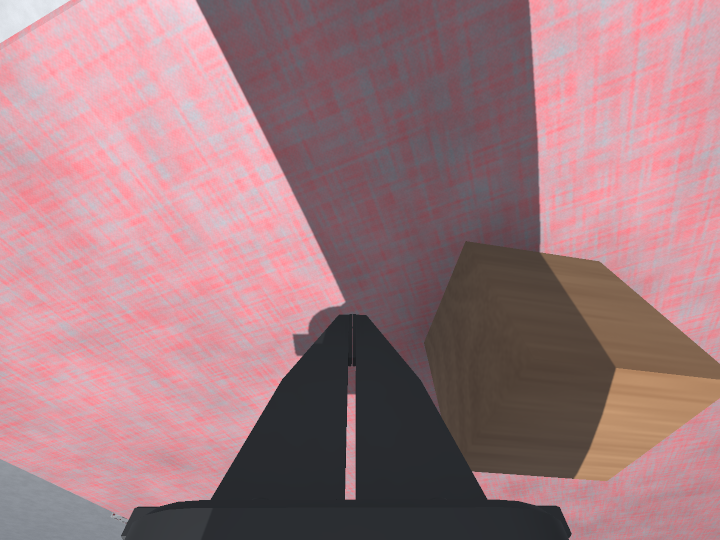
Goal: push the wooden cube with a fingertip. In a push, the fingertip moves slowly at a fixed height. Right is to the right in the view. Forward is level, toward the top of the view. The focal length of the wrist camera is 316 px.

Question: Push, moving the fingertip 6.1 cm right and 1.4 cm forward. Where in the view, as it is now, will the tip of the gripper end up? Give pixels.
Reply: (502, 291)

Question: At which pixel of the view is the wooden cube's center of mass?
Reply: (533, 356)

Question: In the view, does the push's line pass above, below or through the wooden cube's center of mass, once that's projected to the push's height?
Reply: Above it

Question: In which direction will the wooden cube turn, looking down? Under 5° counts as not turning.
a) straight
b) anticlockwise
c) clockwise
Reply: c

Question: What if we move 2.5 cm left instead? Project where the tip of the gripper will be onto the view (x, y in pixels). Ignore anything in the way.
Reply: (294, 318)

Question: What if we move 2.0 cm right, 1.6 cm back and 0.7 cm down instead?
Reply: (394, 333)
